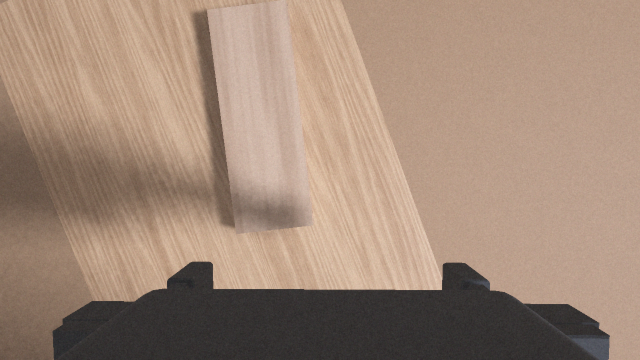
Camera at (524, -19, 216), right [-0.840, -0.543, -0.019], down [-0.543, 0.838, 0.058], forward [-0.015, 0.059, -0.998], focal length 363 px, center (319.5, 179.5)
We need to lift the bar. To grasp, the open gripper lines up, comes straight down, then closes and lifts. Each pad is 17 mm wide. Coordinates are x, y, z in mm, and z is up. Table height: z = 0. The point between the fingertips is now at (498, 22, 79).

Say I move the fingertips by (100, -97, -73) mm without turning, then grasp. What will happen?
It's held firmly, and lifts cleanly.
